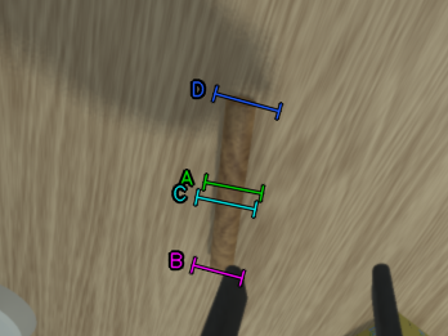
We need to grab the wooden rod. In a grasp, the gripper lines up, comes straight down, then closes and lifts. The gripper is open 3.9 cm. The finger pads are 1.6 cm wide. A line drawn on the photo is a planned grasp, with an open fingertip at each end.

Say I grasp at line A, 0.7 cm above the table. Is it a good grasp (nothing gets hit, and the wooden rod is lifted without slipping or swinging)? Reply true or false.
true
